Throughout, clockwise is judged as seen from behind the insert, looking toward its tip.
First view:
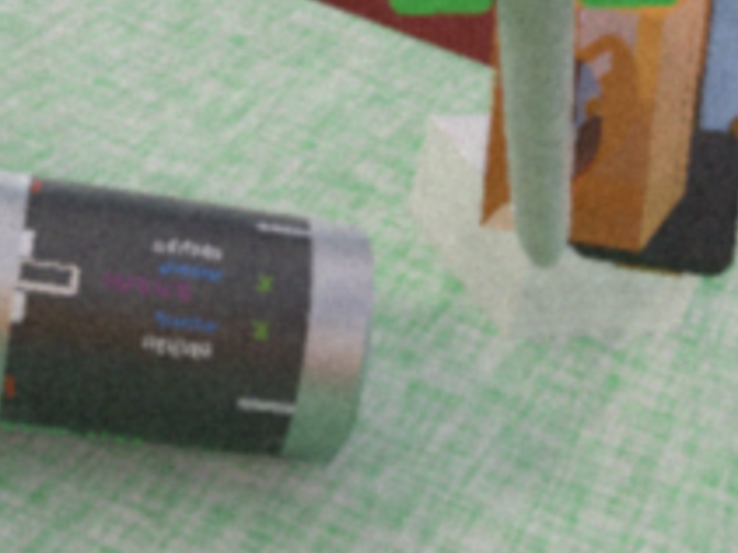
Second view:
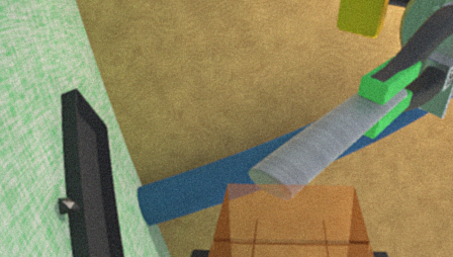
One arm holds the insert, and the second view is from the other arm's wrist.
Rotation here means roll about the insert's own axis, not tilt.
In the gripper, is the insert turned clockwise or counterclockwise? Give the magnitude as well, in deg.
Counterclockwise, 4°

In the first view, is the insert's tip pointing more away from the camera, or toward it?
Away

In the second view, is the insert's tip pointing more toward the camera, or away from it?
Toward
